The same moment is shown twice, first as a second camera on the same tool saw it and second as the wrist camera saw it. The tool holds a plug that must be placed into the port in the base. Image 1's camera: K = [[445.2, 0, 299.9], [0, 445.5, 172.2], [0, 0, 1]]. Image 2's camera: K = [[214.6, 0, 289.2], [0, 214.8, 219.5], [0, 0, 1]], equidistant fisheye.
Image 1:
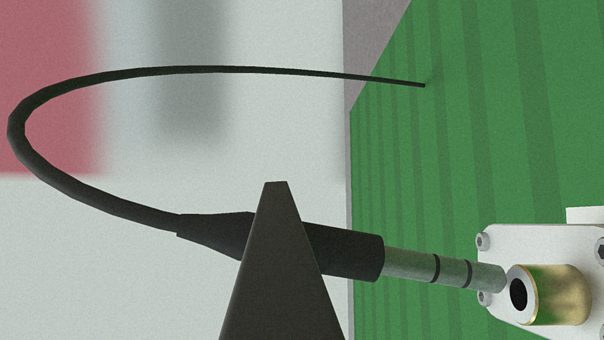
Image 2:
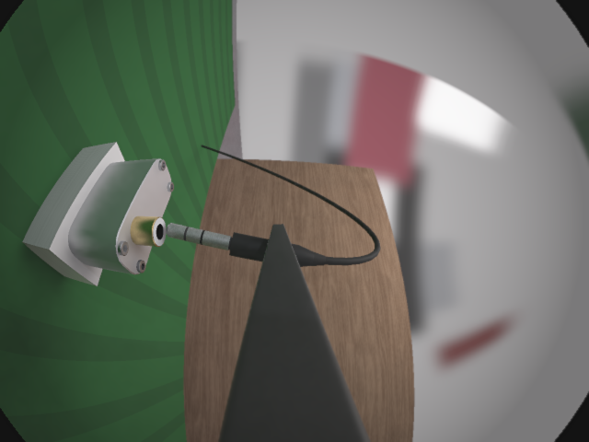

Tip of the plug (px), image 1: [500, 279]
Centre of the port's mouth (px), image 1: [518, 294]
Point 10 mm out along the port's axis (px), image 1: [474, 294]
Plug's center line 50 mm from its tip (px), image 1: [285, 243]
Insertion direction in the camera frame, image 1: [1.00, 0.02, 0.08]
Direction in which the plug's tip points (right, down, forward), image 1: [0.97, 0.19, 0.15]
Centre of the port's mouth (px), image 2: [159, 231]
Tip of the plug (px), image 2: [168, 229]
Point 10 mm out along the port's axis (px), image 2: [179, 233]
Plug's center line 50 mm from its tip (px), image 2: [277, 252]
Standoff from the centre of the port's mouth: 2 mm
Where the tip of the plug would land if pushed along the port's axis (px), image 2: [164, 229]
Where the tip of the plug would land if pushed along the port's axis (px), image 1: [509, 279]
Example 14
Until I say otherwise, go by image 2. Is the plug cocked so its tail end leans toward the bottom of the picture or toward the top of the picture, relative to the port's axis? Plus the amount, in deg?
Down, 9 degrees
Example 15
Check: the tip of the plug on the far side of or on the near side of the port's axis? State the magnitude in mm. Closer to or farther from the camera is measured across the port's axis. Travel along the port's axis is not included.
Far side, 4 mm
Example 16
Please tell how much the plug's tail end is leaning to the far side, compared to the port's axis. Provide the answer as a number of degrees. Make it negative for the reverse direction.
+5
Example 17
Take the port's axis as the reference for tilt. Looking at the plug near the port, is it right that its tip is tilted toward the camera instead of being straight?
Yes
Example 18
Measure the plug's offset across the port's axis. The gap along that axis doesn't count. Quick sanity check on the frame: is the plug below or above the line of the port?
Above
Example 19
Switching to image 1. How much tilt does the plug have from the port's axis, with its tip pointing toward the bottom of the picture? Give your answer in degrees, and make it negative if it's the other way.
+8
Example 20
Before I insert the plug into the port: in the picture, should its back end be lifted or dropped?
Dropped
